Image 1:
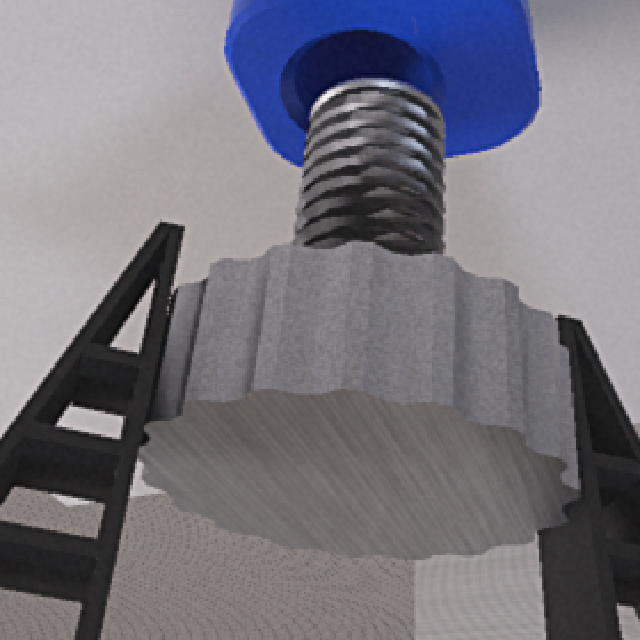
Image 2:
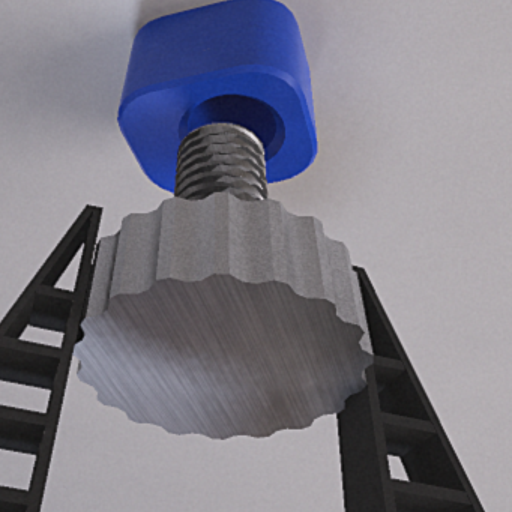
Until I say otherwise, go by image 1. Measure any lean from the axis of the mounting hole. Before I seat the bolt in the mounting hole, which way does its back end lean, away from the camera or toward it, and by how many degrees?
Away from the camera, by 5 degrees.
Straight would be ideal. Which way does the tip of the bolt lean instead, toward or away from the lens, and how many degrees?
Toward the lens, 5°
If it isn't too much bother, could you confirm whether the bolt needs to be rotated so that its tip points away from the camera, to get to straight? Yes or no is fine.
Yes
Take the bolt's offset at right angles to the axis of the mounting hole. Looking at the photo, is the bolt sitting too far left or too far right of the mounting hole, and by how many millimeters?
Too far right, 2.3 mm
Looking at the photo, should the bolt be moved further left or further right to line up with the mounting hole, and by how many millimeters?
Further left, 2.3 mm
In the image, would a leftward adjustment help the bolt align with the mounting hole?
Yes
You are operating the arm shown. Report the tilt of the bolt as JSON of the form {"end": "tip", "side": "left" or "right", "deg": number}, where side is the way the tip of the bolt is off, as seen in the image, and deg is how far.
{"end": "tip", "side": "right", "deg": 2}
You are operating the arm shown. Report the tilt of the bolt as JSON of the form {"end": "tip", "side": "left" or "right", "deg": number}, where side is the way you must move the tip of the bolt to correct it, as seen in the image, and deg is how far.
{"end": "tip", "side": "left", "deg": 2}
